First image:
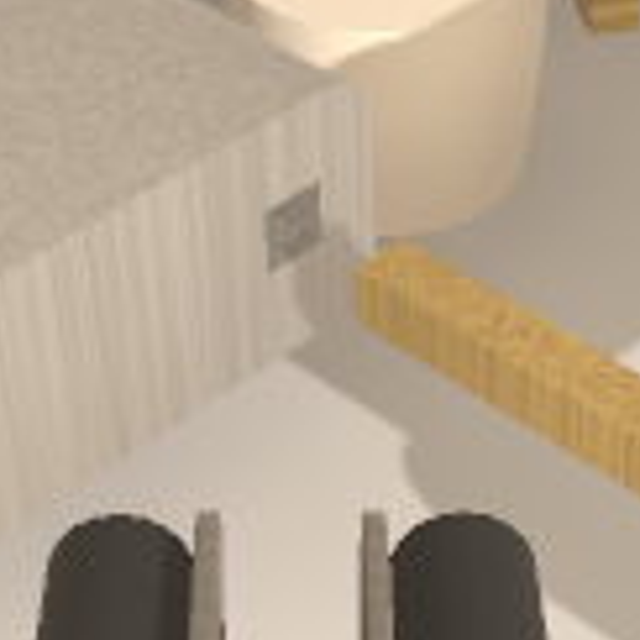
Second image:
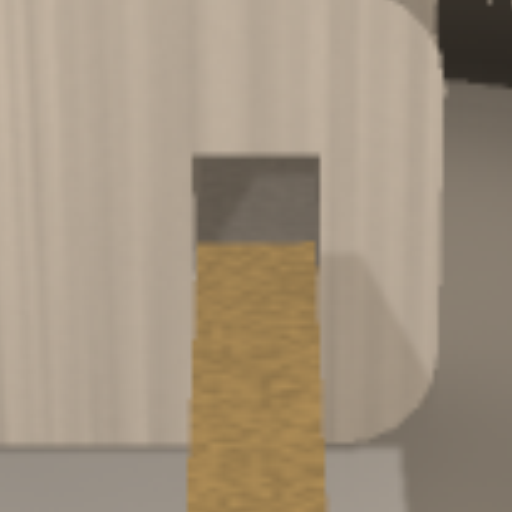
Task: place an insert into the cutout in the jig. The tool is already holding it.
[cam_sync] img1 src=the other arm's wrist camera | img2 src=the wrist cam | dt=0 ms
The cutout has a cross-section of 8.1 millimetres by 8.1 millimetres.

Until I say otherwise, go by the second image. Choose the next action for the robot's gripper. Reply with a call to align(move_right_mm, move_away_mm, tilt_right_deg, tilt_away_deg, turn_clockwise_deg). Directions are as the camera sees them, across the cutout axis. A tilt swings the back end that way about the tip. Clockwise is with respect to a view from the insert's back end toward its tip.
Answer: align(0.0, -0.3, 0, 0, 0)
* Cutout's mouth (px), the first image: (293, 227)
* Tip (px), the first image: (379, 279)
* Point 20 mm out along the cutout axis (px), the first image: (428, 306)
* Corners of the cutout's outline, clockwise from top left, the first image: (264, 213), (319, 179), (322, 240), (268, 274)
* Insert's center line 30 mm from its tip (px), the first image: (597, 409)
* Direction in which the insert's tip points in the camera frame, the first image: [-0.69, -0.47, 0.55]
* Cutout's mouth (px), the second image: (256, 214)
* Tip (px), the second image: (256, 297)
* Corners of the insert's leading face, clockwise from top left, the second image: (197, 243), (315, 242), (314, 351), (199, 352)
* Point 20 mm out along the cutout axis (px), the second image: (256, 340)
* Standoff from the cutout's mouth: 13 mm
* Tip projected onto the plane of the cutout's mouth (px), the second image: (256, 218)
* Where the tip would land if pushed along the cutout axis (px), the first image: (294, 229)
